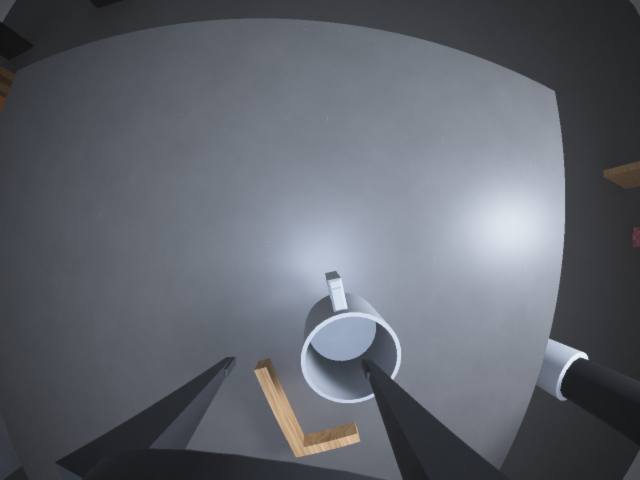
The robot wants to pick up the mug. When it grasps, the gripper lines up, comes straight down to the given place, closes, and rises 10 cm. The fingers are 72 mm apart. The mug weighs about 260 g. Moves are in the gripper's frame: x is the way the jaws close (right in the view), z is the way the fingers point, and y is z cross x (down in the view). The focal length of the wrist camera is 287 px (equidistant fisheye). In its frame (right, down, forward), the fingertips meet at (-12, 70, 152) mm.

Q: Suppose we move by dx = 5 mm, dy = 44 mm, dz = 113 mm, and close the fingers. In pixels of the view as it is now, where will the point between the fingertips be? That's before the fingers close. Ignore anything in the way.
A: (310, 357)

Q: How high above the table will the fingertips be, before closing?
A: 59 mm

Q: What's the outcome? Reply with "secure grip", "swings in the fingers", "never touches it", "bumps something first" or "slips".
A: secure grip
